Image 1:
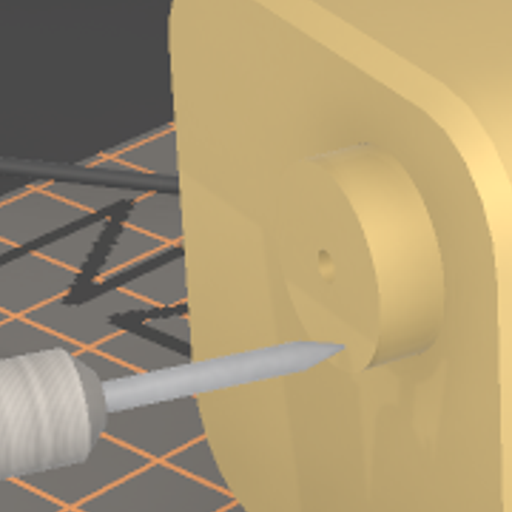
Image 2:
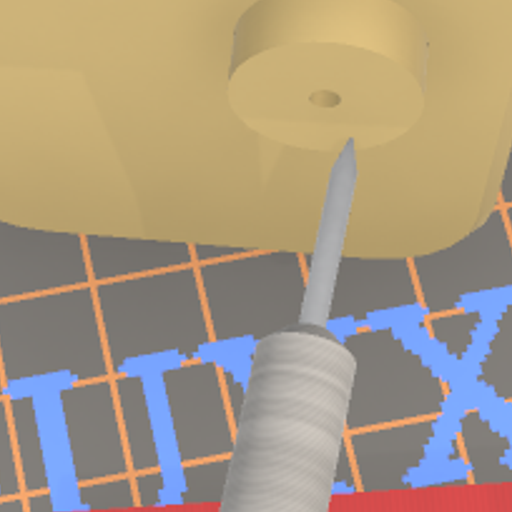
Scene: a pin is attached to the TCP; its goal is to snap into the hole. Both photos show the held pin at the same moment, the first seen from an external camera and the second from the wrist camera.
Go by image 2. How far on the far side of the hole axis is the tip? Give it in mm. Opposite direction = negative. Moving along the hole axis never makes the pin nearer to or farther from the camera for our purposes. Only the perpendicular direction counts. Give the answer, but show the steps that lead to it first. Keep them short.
Image 2: tip at (351,138), hole at (325,99)
Image 1: tip at (344,346), hole at (326,266)
Let g be the gap along the axis, d the offset away from image 2's camera, and s the offset to the right in image 2
s ≈ 2.5 mm
In image 2 it looks 3.1 mm out along the axis: 0.84 g + 0.54 d - 0.01 s = 3.1
In image 1 it looks 6.0 mm across the axis (down is positive): 0.88 d + 0.48 s = 6.0
Solving: g = 0.2 mm, d = 5.5 mm
So: 5.5

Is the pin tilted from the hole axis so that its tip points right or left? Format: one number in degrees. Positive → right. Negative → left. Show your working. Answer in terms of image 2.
Tip at (351,138)
30 mm back along its center line: (285,454)
If it were straight, that would be at (321,463)
The difference has a component of 36.9 px left
At about 12.64 px/mm, that's 36.9 / 12.64 = 2.9 mm
Its rear end leans asin(2.9 / 30) = 6° that way, so its tip points right
So: 6

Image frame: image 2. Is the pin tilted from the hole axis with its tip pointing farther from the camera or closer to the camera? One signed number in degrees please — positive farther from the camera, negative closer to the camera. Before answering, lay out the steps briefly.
If it were straight, the pin would be seen about 58° from end-on
It's seen about 57° from end-on
Its rear end leans 58 - 57 = 1° closer to the camera, so its tip points farther from the camera
So: 1
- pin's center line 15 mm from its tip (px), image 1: (152,387)
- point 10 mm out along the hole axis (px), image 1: (205,300)
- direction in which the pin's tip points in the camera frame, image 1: [0.92, -0.18, 0.34]
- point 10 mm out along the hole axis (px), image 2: (314,204)
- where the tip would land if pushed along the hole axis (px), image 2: (351,137)
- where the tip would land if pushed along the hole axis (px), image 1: (346,345)
